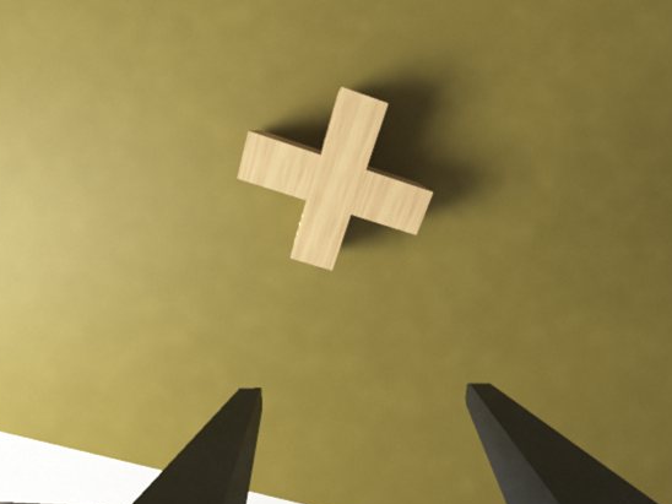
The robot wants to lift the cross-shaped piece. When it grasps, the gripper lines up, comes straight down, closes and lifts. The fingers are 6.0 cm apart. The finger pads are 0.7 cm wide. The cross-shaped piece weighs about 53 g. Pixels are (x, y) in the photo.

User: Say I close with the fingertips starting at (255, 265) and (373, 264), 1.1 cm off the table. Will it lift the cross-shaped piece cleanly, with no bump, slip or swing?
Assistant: No.
